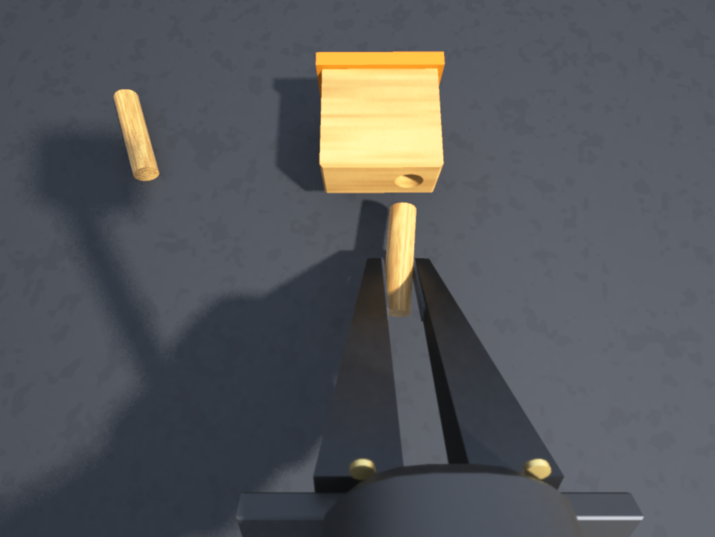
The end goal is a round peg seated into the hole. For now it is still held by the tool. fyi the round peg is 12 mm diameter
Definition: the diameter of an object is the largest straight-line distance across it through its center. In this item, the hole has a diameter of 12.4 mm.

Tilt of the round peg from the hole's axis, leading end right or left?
right
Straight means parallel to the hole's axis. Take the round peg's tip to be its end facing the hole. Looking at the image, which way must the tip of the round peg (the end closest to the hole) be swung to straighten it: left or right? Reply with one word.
left
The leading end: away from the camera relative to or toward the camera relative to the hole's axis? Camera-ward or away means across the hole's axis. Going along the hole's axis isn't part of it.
away
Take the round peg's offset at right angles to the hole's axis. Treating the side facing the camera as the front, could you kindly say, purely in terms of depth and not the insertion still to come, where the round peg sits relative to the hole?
Behind it
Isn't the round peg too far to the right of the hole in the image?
No
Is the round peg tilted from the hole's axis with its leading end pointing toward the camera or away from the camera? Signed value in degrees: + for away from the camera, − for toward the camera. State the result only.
6
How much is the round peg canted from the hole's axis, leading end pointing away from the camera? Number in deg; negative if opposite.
6
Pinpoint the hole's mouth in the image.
(409, 181)
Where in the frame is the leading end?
(402, 209)
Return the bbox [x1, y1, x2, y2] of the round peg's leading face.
[390, 202, 416, 215]
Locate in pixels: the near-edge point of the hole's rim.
(409, 174)
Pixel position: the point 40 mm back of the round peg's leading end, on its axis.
(397, 291)
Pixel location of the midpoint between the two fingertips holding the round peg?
(397, 263)
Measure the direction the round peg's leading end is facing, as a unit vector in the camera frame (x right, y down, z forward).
[0.10, -0.93, 0.35]
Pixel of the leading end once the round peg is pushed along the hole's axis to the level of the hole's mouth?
(402, 193)
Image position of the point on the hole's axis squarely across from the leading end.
(409, 197)
